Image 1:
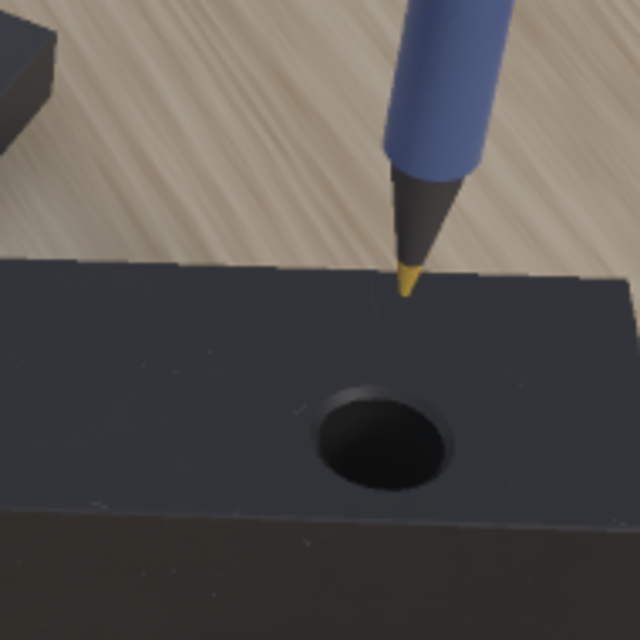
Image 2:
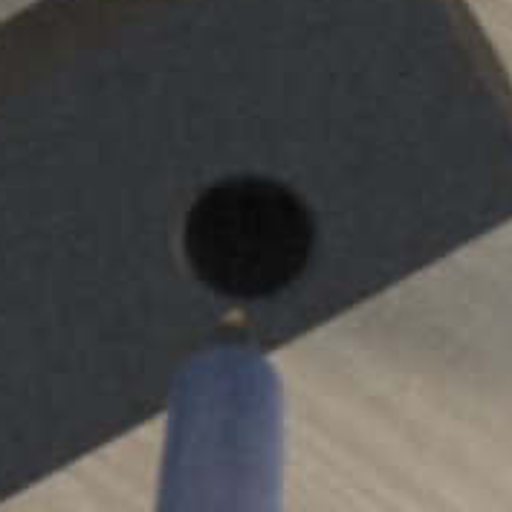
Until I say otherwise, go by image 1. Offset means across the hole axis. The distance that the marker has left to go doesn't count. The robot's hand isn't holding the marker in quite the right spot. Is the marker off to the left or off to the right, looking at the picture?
It's off to the left.
